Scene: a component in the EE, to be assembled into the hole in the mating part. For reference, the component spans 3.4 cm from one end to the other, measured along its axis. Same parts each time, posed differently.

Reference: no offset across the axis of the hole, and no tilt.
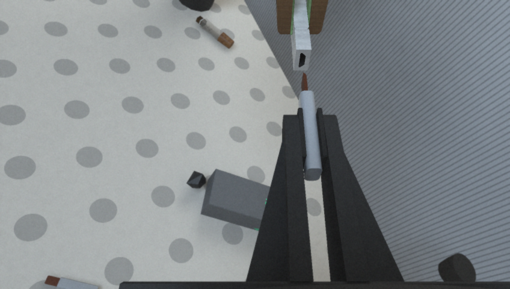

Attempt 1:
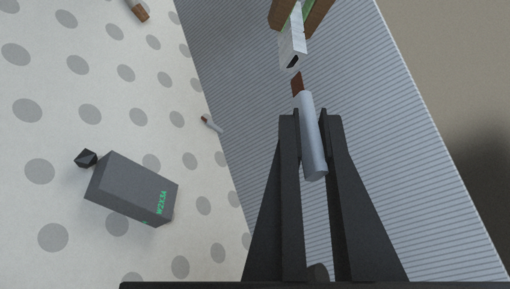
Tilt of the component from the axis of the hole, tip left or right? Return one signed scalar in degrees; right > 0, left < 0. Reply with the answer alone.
-4.4
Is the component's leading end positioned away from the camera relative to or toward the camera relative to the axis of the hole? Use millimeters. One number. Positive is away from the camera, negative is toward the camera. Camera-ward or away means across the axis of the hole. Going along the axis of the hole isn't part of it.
1
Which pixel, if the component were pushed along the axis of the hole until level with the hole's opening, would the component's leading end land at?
(295, 65)

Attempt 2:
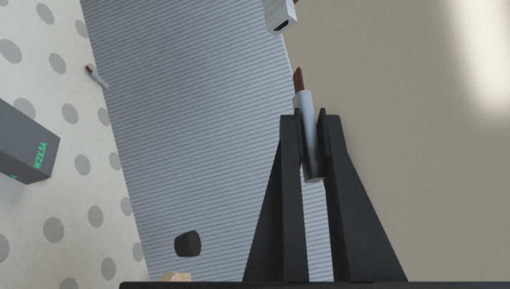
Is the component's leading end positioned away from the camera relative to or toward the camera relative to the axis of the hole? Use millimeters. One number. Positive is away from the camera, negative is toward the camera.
-1
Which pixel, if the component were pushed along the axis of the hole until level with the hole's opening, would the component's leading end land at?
(288, 21)

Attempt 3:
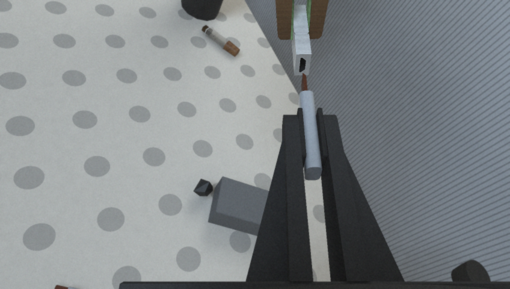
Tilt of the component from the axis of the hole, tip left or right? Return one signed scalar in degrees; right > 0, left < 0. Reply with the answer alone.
-0.1
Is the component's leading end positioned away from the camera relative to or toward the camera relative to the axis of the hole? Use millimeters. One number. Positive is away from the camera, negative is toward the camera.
0
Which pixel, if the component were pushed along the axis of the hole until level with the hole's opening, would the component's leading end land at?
(302, 65)

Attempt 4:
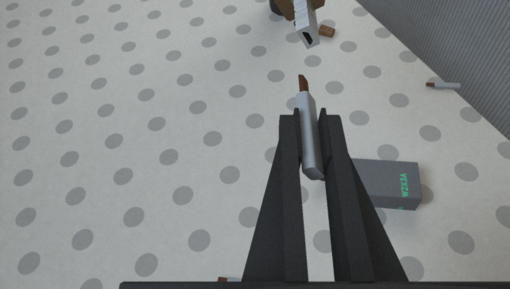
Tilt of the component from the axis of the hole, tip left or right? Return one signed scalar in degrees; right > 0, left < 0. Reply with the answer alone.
-0.3
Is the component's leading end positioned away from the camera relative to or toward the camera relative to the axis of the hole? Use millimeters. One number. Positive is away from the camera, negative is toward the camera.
0
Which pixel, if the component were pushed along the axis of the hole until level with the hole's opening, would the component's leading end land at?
(299, 39)

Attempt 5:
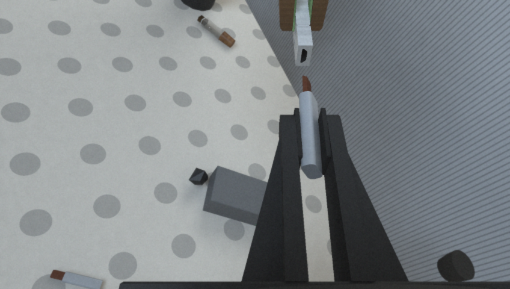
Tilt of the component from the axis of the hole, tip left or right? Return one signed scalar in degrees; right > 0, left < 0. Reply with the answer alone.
2.0
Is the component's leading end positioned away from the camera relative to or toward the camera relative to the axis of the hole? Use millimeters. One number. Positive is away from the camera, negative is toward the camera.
-1
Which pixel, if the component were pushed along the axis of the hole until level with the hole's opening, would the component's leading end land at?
(304, 53)

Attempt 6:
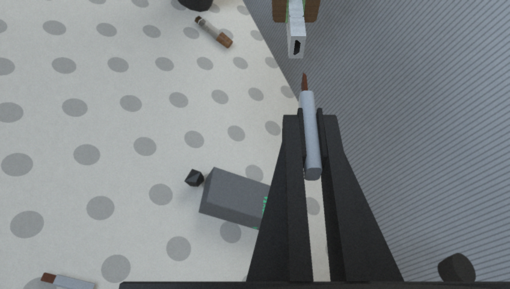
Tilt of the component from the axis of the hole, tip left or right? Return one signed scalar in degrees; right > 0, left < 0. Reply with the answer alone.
0.0
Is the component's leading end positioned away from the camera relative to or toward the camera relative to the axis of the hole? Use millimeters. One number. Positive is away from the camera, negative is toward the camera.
3
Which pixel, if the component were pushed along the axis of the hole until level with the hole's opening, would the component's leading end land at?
(301, 53)

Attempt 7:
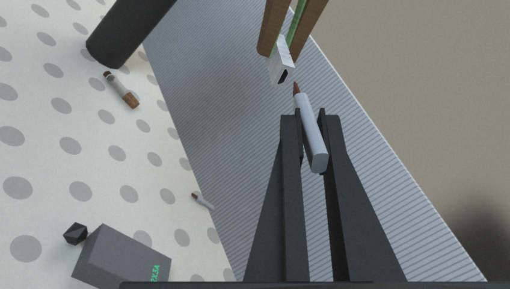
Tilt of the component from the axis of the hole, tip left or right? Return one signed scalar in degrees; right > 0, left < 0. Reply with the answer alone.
0.0
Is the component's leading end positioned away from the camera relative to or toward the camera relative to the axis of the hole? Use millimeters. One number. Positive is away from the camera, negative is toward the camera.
-3
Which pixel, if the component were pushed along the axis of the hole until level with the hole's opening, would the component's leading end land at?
(288, 68)
